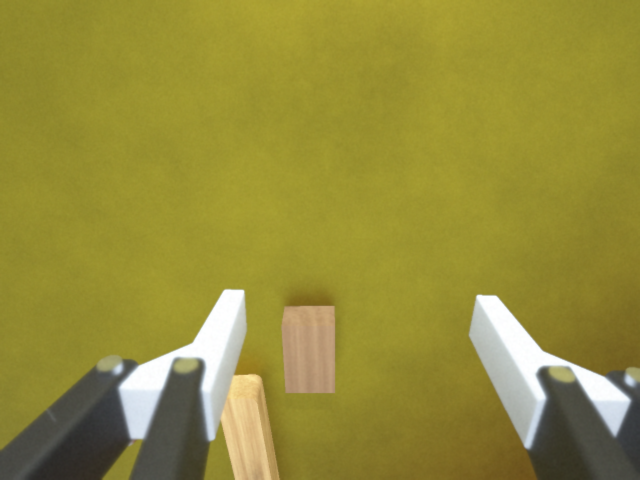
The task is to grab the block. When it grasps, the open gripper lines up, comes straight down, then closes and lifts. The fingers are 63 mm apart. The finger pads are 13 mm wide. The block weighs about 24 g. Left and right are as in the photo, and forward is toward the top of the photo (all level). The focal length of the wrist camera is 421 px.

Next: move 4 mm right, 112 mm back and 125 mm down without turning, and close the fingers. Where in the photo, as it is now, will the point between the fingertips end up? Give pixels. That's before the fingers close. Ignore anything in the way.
(346, 347)

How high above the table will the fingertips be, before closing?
13 mm

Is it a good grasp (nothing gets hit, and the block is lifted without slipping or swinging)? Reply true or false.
false

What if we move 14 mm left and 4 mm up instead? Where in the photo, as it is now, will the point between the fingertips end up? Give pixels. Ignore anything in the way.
(307, 321)

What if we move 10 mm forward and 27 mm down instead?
(354, 240)
